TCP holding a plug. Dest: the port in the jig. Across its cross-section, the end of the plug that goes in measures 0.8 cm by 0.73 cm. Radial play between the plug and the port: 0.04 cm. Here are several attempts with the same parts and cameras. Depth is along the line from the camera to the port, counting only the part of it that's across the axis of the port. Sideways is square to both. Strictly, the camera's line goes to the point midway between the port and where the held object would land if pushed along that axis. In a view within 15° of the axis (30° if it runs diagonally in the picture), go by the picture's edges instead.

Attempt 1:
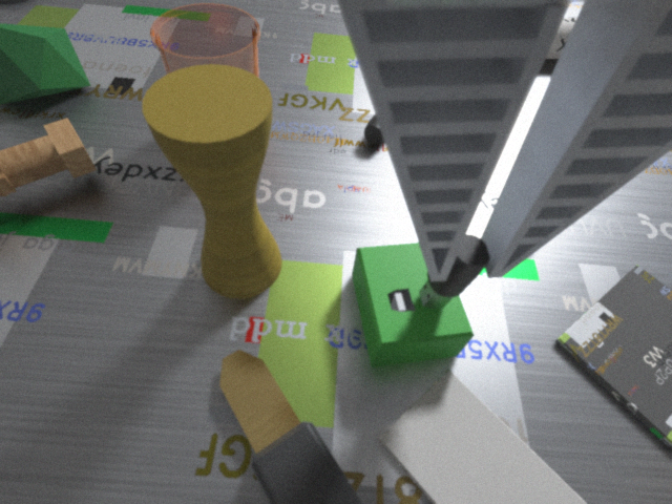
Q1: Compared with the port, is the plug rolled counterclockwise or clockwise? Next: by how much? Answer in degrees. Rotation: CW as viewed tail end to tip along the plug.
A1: 1 degree counterclockwise
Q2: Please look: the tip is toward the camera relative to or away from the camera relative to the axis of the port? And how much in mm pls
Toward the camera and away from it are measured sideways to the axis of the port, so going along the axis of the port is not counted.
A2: 5 mm away
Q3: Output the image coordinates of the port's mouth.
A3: [400, 300]

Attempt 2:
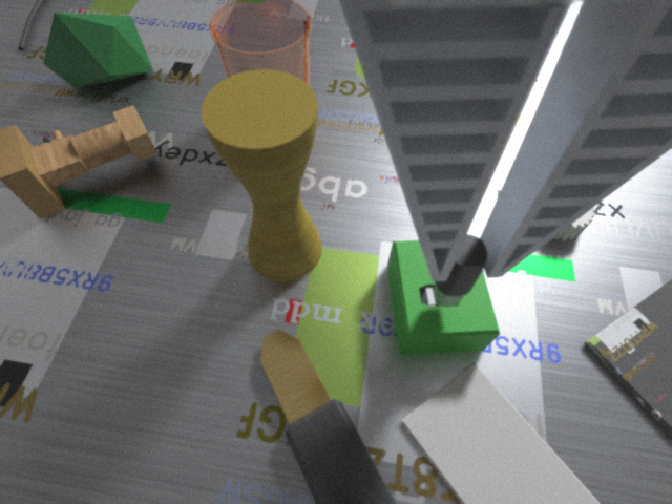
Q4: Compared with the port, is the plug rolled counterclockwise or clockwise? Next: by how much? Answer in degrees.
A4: 0 degrees
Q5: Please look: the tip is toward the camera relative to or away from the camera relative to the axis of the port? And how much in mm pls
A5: 1 mm toward
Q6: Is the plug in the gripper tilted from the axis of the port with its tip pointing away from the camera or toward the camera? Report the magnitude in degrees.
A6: 0 degrees
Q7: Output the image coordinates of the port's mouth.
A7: [431, 295]

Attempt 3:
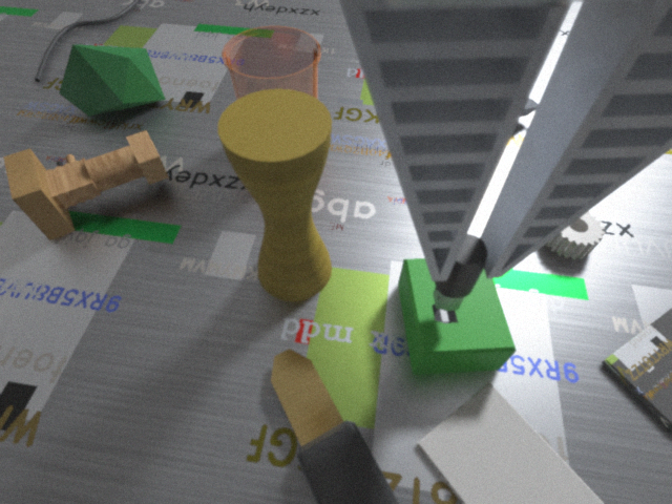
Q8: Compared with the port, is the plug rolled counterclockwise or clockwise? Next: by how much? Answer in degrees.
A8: 0 degrees
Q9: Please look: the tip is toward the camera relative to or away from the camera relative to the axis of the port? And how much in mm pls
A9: 0 mm
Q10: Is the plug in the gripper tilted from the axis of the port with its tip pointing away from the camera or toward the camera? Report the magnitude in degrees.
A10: 0 degrees
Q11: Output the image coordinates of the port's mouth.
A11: [444, 312]

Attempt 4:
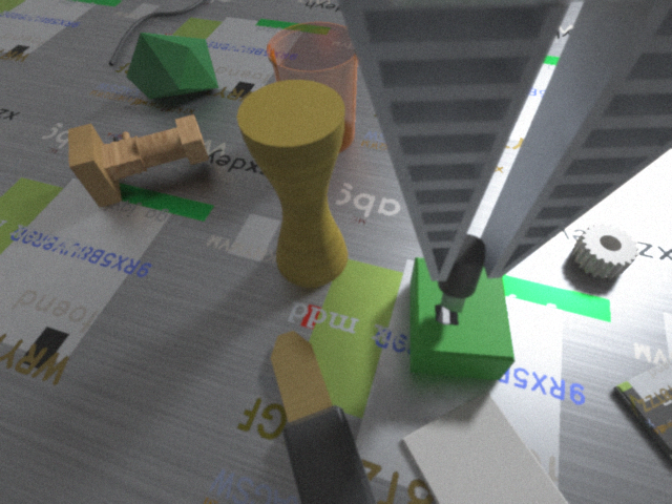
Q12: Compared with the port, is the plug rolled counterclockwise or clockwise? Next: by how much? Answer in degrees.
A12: 12 degrees clockwise
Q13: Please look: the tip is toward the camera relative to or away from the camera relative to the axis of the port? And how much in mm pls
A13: 2 mm away
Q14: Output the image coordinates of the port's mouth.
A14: [446, 313]
